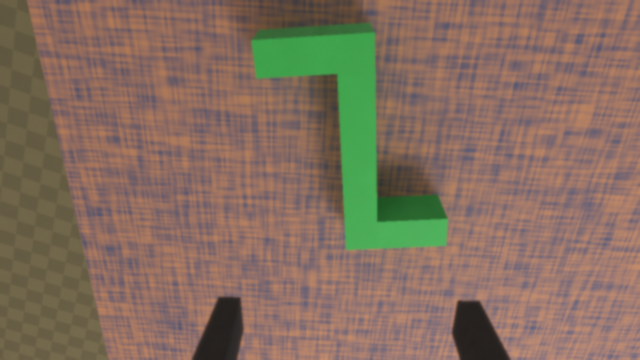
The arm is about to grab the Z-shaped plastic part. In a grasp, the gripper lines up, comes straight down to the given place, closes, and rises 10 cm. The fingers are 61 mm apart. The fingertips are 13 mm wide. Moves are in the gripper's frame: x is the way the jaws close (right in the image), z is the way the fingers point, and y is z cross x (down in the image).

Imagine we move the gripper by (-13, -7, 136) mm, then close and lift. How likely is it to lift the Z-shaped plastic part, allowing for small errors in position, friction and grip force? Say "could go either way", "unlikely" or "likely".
could go either way
